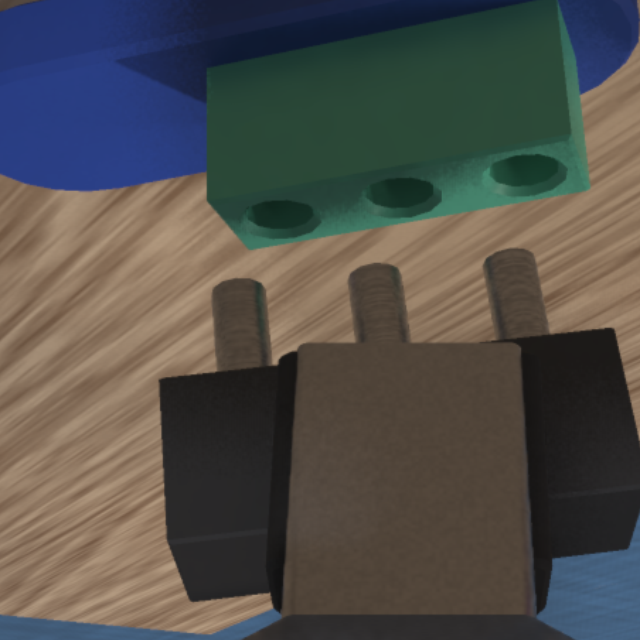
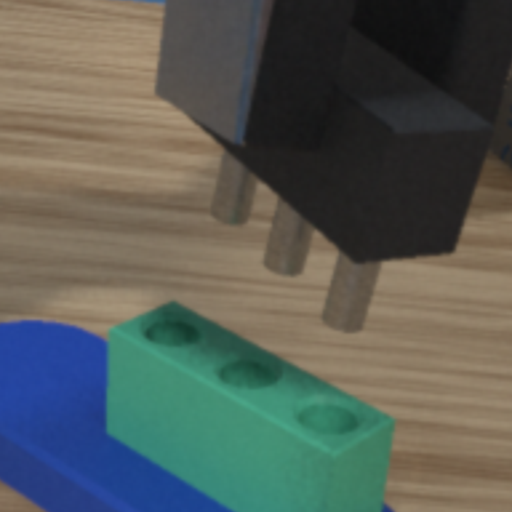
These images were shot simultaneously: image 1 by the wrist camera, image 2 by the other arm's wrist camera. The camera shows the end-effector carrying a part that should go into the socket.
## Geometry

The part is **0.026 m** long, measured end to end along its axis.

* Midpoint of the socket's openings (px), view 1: [400, 198]
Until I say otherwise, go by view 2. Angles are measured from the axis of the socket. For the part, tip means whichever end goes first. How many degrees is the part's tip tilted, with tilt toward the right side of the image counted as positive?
-8°
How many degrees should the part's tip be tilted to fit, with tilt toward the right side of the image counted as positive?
8°
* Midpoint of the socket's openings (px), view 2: [247, 370]
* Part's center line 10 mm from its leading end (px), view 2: [303, 186]
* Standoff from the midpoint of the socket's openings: 11 mm
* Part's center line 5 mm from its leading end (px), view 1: [381, 326]
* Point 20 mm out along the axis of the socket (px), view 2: [261, 210]
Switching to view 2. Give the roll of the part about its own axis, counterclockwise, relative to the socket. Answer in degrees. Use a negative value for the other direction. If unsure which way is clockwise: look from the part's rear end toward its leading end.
-16
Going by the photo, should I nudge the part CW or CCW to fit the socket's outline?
Nudge it 16° CCW.
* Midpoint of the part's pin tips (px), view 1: [374, 277]
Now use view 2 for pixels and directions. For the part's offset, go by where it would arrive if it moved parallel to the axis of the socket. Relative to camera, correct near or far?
Near
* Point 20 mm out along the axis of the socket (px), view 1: [411, 395]
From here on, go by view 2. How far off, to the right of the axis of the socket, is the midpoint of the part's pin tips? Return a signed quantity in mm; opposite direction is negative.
+3
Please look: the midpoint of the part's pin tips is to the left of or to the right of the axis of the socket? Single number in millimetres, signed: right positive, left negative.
+3
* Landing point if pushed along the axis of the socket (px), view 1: [369, 170]
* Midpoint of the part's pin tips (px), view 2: [283, 266]
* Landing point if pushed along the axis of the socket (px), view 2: [275, 347]
